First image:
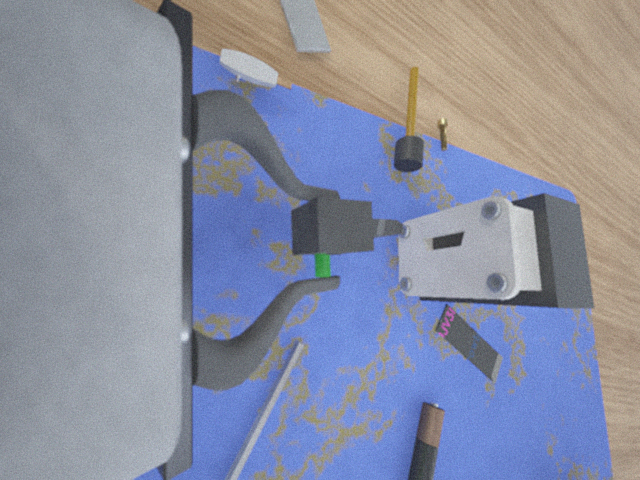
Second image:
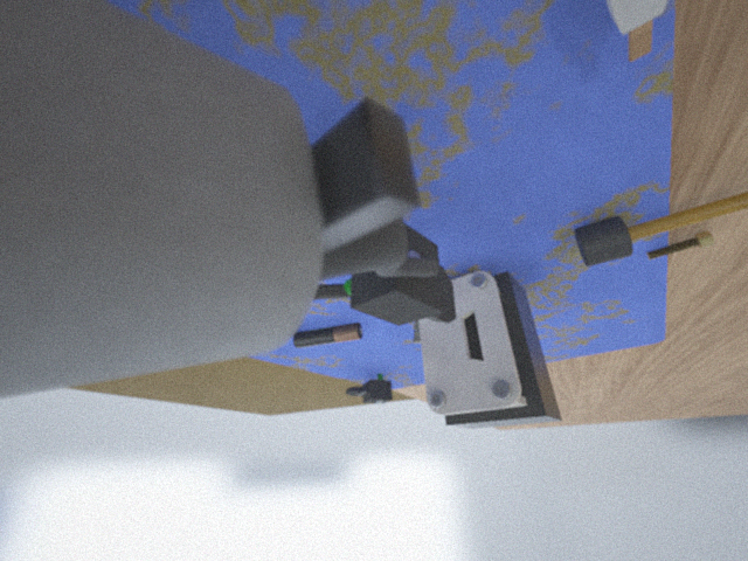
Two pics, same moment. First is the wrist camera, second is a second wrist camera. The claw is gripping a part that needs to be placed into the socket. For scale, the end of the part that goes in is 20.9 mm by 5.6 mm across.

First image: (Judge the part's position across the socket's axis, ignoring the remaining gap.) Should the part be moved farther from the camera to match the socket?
No

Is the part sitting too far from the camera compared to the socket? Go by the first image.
Yes

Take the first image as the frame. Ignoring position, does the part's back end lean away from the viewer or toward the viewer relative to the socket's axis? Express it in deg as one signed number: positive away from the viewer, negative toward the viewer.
-2

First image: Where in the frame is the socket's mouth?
[442, 241]

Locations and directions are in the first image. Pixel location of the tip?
[392, 230]

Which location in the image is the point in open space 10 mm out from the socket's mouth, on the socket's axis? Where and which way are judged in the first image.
[425, 238]

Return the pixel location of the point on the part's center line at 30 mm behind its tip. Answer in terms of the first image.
[327, 229]

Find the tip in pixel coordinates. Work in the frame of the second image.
[450, 302]

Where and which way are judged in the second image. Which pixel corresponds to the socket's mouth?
[471, 335]

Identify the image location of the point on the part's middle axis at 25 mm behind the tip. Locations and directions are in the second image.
[405, 279]

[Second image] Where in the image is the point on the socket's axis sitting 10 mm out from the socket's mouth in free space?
[460, 328]

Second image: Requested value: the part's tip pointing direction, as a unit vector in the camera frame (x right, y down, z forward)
[0.71, 0.33, 0.63]

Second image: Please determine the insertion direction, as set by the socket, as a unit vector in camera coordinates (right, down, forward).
[0.62, 0.37, 0.69]

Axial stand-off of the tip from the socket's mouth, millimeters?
22 mm

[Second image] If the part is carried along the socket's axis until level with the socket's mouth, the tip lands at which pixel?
[475, 319]

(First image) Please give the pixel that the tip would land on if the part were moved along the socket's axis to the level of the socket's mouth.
[430, 236]

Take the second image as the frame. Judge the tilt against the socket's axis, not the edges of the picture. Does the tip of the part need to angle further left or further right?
Further left

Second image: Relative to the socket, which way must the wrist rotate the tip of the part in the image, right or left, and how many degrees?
Left, 6 degrees
